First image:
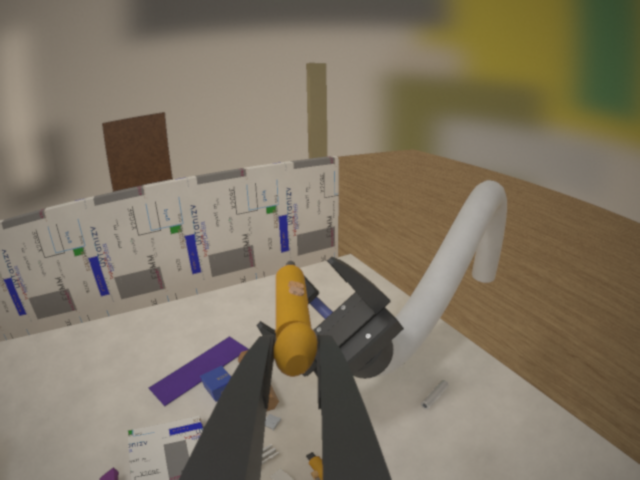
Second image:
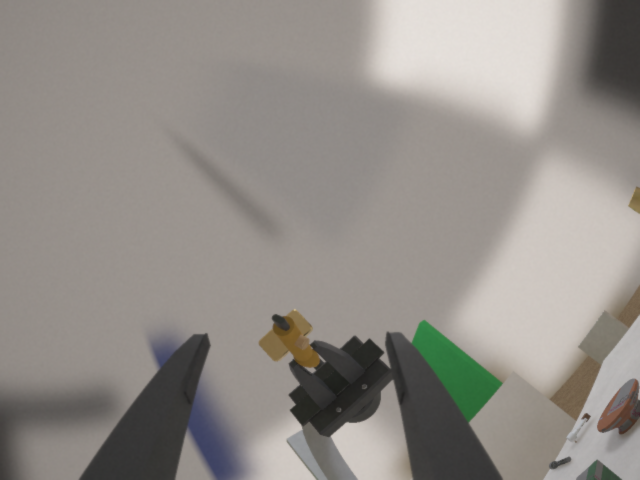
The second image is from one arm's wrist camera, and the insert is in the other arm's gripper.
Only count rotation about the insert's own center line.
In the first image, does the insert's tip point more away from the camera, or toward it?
Away

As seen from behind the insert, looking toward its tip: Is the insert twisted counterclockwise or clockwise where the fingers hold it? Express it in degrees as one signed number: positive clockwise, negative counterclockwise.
20

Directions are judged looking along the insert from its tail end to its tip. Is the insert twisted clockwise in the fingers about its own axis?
Yes

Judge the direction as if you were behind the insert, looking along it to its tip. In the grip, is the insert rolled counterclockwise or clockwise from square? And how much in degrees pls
20° clockwise

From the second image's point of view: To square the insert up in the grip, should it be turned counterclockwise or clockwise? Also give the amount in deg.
20° clockwise
